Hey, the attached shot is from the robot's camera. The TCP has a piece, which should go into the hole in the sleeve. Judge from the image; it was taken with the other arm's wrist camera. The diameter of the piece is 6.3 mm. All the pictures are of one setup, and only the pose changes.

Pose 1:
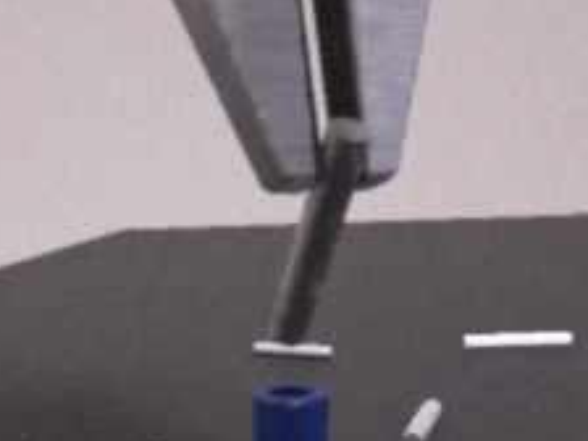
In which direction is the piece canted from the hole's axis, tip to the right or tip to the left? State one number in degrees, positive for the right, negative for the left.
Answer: -14
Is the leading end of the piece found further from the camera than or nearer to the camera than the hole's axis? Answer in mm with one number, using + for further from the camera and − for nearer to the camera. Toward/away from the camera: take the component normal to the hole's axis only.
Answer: -0.3
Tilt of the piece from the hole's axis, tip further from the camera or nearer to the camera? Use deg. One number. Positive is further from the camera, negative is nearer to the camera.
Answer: +29
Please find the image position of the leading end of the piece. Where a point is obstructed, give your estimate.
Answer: (286, 334)

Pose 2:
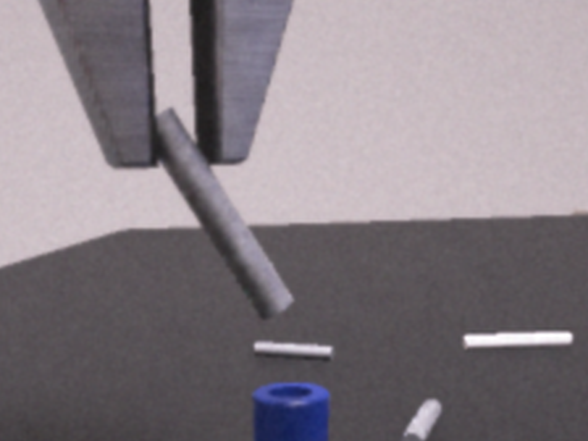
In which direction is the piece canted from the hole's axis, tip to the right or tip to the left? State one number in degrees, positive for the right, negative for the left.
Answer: +31
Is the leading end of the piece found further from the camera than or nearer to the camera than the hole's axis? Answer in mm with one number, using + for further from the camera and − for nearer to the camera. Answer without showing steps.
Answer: +3.3
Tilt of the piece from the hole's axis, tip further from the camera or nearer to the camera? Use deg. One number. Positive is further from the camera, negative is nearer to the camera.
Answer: +4
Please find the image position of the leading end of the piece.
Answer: (277, 309)
